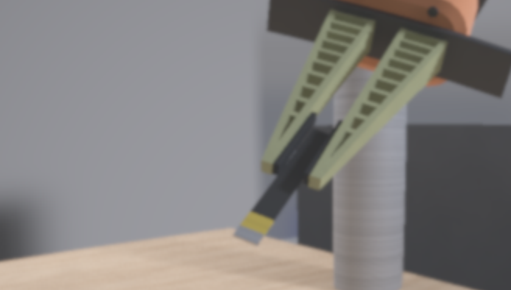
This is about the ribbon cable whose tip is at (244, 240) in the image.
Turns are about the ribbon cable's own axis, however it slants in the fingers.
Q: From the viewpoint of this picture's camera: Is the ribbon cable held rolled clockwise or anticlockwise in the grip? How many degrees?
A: Clockwise, 2 degrees
